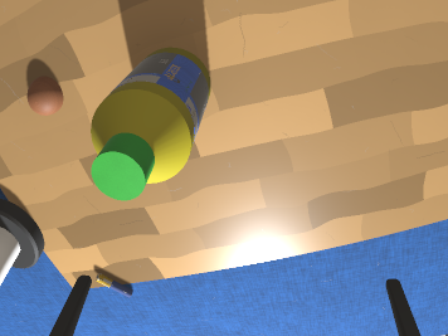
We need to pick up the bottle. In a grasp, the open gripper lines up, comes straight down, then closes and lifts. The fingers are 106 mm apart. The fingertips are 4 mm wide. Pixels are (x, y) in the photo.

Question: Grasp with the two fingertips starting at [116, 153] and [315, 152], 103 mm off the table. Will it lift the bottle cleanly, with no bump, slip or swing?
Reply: No
